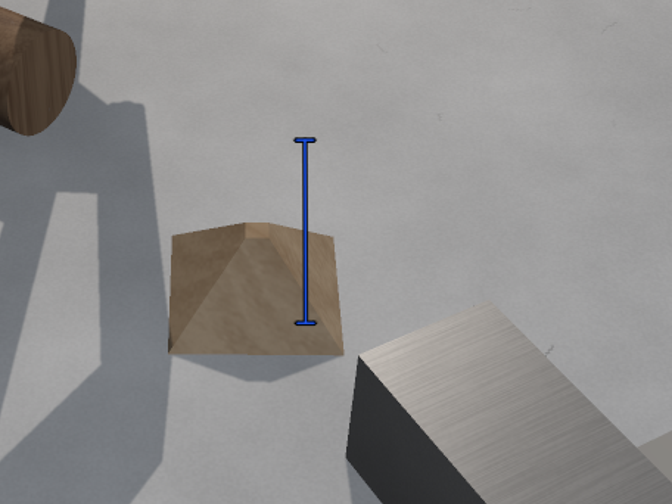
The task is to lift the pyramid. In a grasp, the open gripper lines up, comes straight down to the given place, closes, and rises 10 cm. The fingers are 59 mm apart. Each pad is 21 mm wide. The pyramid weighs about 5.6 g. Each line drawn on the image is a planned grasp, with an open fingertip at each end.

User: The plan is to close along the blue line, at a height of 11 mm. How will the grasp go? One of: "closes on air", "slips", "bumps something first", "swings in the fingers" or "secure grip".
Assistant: slips
